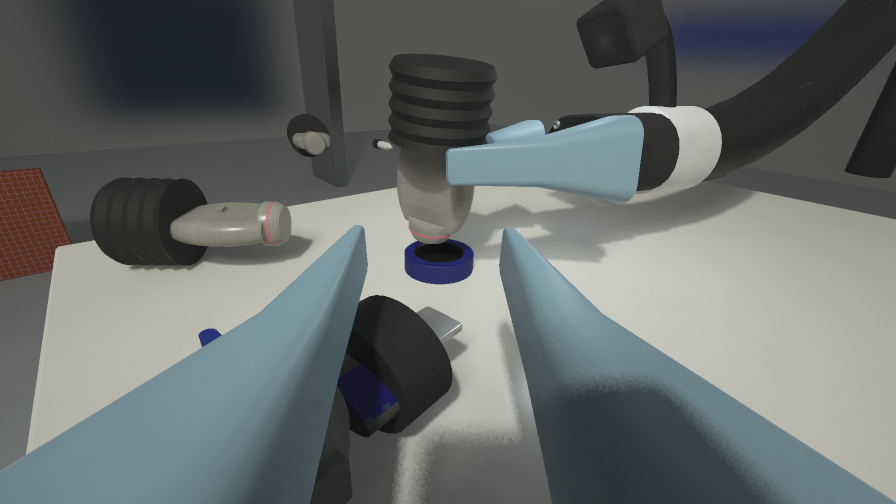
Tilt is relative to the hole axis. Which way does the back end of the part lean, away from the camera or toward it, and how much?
Toward the camera, 8 degrees.

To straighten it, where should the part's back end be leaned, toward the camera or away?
It should be leaned away from the camera.

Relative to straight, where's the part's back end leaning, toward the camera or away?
It's leaning toward the camera.

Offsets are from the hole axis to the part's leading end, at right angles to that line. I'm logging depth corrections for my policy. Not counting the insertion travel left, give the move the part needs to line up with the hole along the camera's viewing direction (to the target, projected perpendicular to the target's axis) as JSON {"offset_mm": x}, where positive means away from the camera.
{"offset_mm": 4}

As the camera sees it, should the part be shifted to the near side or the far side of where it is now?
the far side

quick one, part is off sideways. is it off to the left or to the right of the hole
to the left

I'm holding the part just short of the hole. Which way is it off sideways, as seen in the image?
Left.

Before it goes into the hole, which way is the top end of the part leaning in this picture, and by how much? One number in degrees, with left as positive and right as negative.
-3°
